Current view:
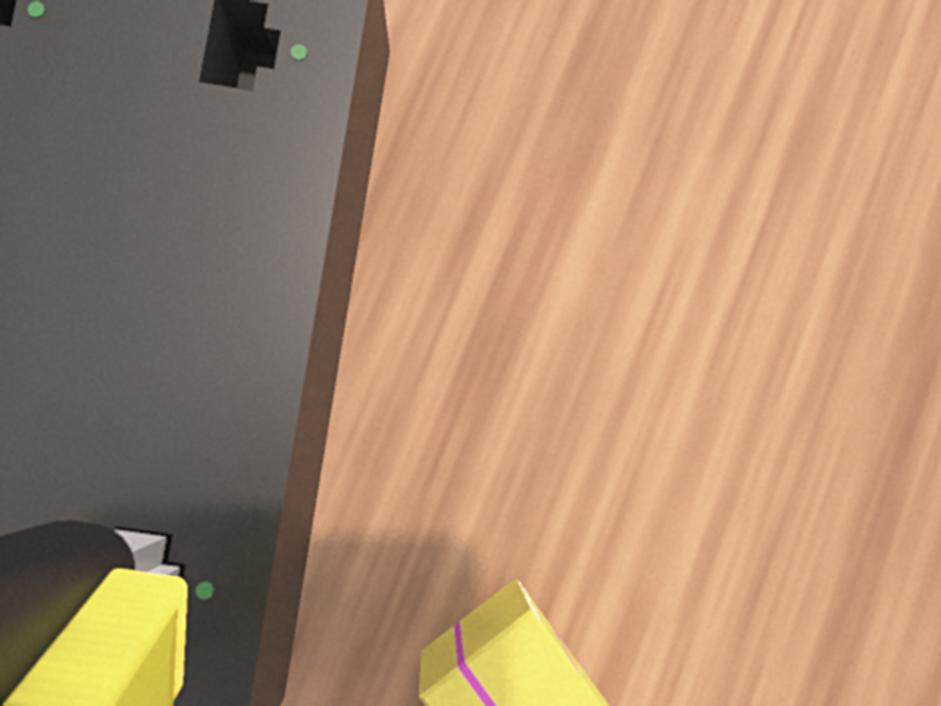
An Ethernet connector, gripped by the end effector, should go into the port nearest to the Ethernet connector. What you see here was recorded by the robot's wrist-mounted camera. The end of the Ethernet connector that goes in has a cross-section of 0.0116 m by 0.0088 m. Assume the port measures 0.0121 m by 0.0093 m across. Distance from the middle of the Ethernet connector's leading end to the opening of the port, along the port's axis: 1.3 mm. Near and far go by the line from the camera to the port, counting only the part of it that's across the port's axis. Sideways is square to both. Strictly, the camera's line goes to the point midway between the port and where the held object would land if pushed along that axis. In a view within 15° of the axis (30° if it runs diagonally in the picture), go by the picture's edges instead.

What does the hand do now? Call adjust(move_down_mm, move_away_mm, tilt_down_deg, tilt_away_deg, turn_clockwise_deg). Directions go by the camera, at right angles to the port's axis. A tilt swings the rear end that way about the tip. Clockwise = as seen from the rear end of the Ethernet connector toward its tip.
adjust(0.1, 0.0, 0, 0, 0)
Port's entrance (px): (134, 580)
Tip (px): (130, 581)
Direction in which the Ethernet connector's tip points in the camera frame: [-0.05, 0.09, 1.00]
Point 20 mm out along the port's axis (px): (50, 625)
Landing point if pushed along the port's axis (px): (134, 579)
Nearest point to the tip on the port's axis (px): (130, 582)
